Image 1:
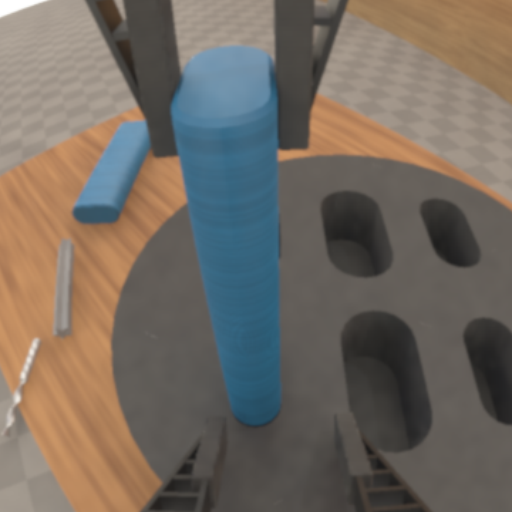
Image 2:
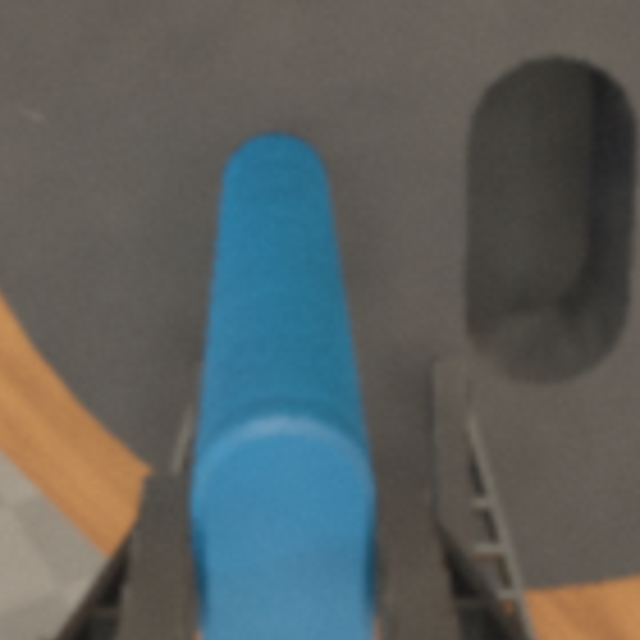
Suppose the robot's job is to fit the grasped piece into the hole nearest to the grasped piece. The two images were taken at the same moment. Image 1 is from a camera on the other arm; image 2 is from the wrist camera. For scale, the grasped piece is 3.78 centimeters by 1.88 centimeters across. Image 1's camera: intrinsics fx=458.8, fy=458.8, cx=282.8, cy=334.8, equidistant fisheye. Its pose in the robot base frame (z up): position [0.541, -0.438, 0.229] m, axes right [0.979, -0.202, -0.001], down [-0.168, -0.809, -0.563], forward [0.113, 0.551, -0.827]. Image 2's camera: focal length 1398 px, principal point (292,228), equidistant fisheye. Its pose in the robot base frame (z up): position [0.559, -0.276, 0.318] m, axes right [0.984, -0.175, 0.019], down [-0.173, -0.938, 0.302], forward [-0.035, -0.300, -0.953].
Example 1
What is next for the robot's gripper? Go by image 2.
It's lined up and straight, so push it straight in.
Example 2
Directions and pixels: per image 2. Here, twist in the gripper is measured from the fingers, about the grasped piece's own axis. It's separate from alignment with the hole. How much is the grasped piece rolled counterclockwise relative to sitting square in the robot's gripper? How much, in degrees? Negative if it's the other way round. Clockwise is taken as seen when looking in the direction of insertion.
0
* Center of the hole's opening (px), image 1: (255,381)
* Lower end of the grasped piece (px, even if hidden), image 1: (255,381)
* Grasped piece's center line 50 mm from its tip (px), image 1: (246,300)
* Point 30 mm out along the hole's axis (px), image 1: (250,338)
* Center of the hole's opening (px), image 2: (276,233)
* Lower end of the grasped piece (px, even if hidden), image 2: (276,233)
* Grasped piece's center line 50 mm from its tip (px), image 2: (279,335)
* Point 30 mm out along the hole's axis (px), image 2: (278,289)
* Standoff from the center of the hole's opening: 0.2 mm
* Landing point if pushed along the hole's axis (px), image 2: (276,233)
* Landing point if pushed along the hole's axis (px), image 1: (255,381)
